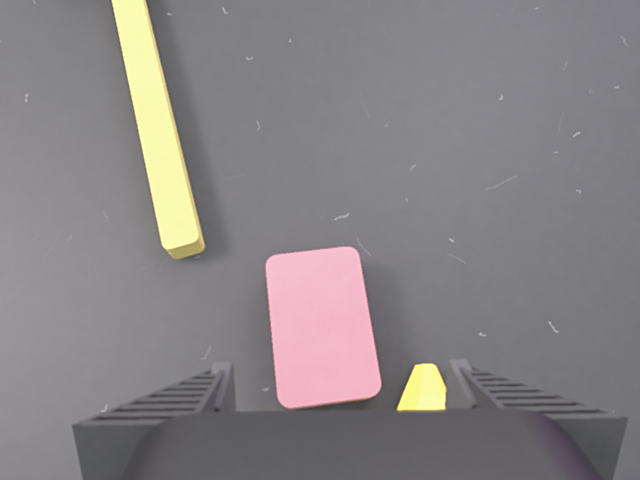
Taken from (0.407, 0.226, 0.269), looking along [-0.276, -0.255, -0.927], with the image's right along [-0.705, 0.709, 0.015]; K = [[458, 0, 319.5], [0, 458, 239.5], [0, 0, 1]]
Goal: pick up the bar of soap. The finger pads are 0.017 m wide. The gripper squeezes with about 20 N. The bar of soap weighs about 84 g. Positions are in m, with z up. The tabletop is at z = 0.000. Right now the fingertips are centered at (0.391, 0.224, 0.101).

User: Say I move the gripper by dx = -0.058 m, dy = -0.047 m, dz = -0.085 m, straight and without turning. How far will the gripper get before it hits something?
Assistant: About 0.095 m
